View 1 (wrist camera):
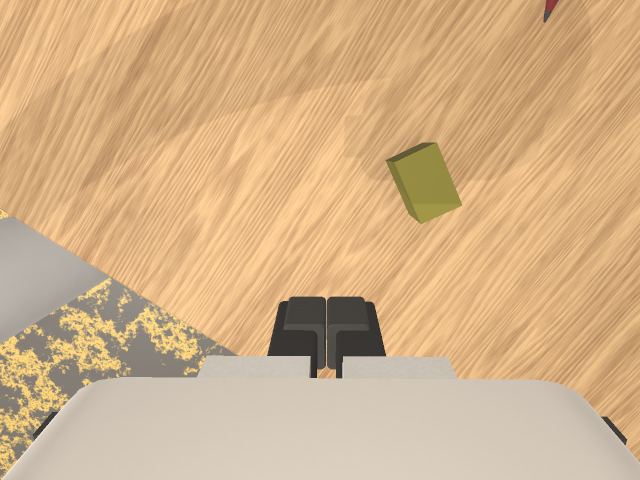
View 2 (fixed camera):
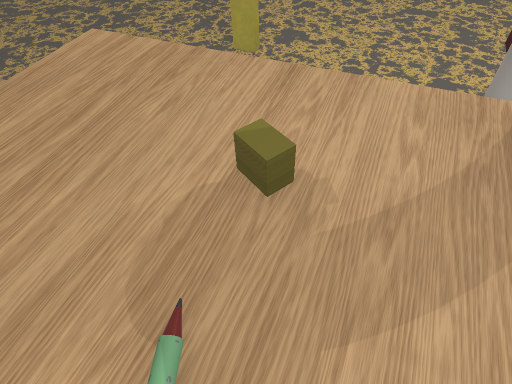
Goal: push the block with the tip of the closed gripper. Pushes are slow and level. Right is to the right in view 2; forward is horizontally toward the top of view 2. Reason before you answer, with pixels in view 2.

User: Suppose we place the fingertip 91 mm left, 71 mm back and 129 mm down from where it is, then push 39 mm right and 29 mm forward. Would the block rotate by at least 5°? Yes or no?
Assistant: Center of mass: (264, 157)
Path: (199, 192) to (258, 160)
The line of the push goes through the center of mass.
That leaves almost no lever to turn it.
Answer: No
